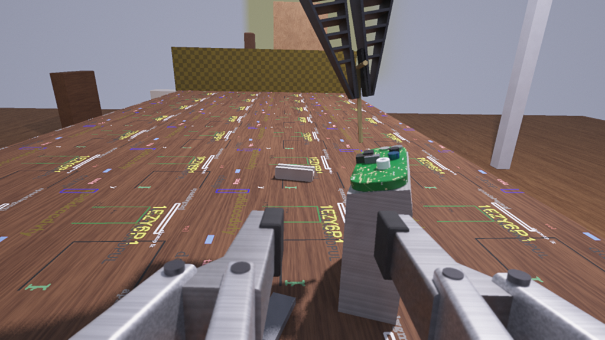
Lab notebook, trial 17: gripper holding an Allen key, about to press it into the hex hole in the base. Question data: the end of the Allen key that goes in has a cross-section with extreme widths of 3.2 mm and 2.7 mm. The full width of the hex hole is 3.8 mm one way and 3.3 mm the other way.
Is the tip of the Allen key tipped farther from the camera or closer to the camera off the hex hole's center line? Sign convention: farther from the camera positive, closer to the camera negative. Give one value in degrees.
-8

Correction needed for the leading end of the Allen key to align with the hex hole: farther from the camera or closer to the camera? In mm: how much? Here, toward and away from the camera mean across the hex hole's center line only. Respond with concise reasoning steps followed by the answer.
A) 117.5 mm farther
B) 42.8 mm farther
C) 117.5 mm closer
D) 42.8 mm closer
Tip at (360, 142), hex hole at (382, 159)
Gap along the axis ≈ 1.6 mm
Pushed straight in, it lands at (361, 144)
Its miss has a component of 17.1 px farther from the camera
Scale that way ≈ 0.4 px/mm
Offset = 17.1 / 0.4 = 42.8 mm
Answer: D

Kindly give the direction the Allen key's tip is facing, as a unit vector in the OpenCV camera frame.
[0.07, 0.98, 0.17]

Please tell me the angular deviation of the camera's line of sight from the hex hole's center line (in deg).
74

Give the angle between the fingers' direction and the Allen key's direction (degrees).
8

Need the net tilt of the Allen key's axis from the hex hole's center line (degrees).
9
